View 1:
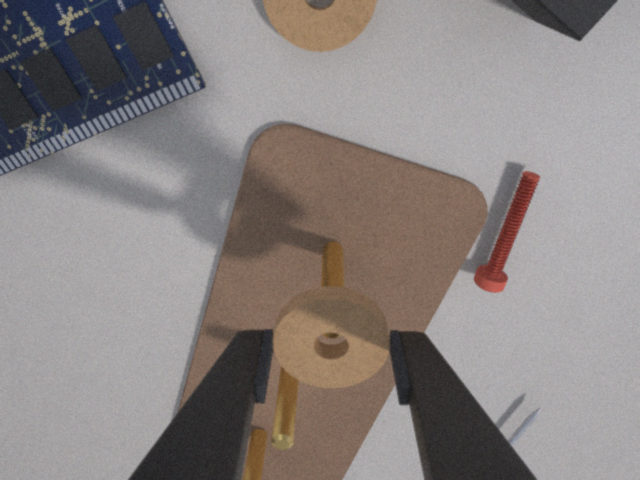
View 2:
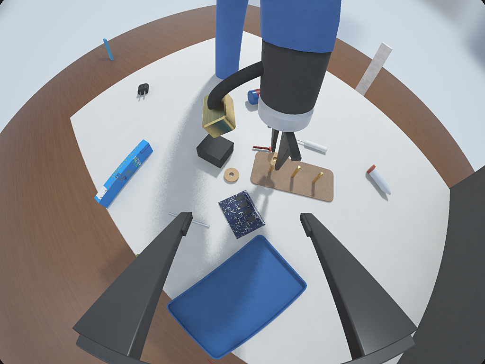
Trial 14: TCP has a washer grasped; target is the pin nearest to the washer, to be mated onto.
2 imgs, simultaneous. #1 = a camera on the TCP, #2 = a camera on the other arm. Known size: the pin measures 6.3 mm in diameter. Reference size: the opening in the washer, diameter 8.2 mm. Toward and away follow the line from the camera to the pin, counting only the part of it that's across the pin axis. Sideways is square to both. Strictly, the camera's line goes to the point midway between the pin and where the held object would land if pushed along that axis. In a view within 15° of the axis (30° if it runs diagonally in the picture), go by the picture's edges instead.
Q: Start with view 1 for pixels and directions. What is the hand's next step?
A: It's lined up and straight, so slide it straight on.
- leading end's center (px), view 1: (331, 331)
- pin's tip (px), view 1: (331, 331)
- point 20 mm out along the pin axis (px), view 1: (331, 394)
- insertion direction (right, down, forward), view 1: [0.03, -0.50, 0.86]
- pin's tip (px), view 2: (274, 160)
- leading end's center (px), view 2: (274, 160)
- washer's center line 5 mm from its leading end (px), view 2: (275, 158)
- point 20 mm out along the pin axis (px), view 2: (277, 153)
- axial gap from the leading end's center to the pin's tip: 0.1 mm
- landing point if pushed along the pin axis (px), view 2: (274, 160)
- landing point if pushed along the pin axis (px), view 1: (331, 331)
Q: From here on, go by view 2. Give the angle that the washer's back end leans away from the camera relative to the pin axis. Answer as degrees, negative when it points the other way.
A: 0
